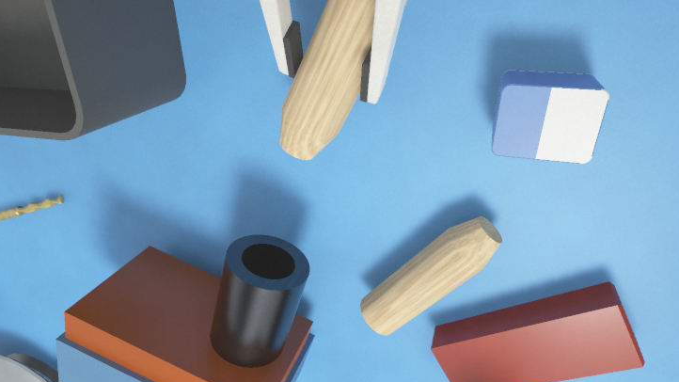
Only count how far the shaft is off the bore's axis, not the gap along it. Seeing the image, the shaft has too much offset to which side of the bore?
The left
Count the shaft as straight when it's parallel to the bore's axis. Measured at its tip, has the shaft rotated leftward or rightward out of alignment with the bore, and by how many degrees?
Leftward, 9.6°
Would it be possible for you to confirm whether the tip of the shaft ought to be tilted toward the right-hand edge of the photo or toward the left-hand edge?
It ought to be tilted toward the right-hand edge.
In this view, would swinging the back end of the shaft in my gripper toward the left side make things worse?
No
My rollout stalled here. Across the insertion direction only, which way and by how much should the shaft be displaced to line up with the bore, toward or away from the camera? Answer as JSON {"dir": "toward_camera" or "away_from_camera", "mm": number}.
{"dir": "toward_camera", "mm": 3.6}
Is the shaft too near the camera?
No
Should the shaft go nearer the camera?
Yes
